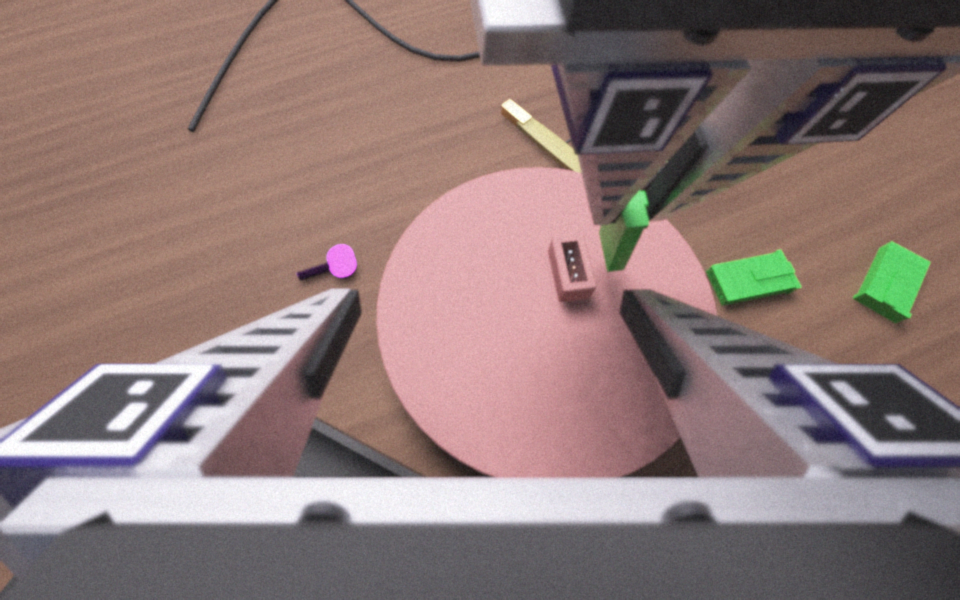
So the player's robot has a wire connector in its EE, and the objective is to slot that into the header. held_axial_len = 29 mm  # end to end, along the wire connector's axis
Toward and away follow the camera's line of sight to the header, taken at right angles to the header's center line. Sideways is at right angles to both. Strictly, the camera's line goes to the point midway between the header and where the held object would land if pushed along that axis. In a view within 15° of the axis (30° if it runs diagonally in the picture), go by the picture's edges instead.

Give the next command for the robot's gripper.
Swing the wire connector's upper end 5.1 degrees to the right and 3.7 degrees further from the camera, pivoting on its bottom. Turn it 2.8 degrees anticlockwise, as seen from its upper end. Shift the wire connector 9 mm to the left and 7 mm nearer to the camera. Then slide it straight in.
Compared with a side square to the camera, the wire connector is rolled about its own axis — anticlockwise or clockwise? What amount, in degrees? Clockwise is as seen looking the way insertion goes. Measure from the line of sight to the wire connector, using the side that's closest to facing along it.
29.0 degrees anticlockwise
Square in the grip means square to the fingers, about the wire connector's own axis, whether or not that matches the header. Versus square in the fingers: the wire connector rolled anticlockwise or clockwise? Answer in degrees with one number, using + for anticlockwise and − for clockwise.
-2.8
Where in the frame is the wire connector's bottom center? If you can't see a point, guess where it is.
(610, 251)
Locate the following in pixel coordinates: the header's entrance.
(574, 261)
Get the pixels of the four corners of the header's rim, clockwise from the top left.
(560, 242), (577, 240), (588, 281), (570, 283)
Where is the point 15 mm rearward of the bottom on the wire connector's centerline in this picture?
(620, 227)
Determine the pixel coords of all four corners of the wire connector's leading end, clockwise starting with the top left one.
(598, 232), (614, 230), (624, 270), (606, 272)
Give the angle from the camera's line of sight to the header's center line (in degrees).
30.2
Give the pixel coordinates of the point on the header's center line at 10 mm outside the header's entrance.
(580, 246)
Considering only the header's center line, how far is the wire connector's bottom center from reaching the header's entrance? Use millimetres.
3 mm
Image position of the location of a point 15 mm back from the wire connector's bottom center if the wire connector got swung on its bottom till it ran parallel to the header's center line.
(625, 226)
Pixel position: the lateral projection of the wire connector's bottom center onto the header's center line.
(576, 256)
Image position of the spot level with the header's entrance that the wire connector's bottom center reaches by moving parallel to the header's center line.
(608, 256)
